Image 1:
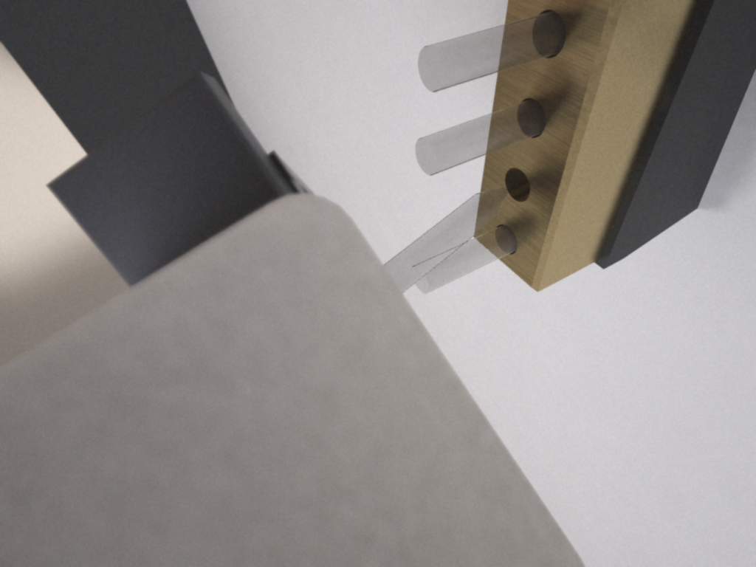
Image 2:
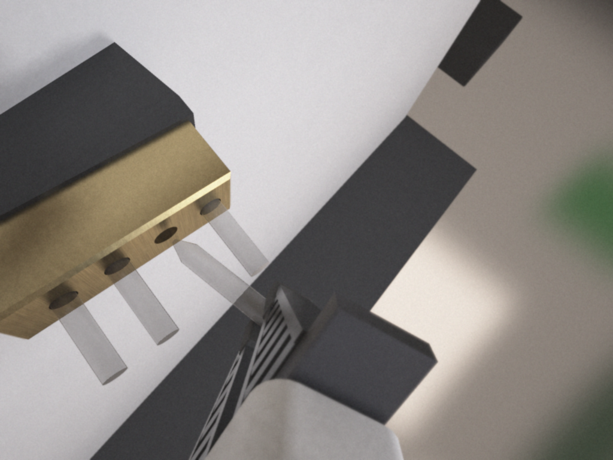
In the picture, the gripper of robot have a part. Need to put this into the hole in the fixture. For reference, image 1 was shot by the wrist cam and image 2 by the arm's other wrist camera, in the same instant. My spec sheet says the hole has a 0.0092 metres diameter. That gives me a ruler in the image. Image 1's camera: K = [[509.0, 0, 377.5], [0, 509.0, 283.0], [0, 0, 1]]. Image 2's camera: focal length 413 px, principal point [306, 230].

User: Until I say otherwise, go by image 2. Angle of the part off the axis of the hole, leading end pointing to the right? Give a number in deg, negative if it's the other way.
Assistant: -12.6
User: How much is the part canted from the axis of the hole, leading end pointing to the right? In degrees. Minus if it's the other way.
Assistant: -12.6
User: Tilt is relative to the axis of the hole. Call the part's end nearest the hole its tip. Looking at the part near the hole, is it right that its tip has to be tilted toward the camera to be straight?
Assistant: Yes
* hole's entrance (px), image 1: [517, 185]
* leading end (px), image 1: [504, 191]
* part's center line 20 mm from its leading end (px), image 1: [448, 235]
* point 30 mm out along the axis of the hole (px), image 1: [421, 225]
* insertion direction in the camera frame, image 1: [0.85, -0.39, 0.35]
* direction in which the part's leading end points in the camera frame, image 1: [0.76, -0.60, 0.26]
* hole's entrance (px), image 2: [166, 235]
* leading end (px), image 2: [174, 241]
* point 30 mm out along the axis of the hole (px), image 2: [217, 302]
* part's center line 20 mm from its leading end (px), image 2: [216, 275]
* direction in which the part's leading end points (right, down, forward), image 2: [-0.79, -0.58, 0.21]
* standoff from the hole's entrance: 3 mm
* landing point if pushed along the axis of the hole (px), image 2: [168, 234]
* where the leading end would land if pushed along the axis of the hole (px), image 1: [514, 186]
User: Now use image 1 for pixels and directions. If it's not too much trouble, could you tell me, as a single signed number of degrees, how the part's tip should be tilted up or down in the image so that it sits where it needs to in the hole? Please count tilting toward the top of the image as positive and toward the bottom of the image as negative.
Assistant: -13.4°
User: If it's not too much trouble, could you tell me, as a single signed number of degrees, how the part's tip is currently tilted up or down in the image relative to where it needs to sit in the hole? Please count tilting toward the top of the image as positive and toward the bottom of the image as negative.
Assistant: +13.4°
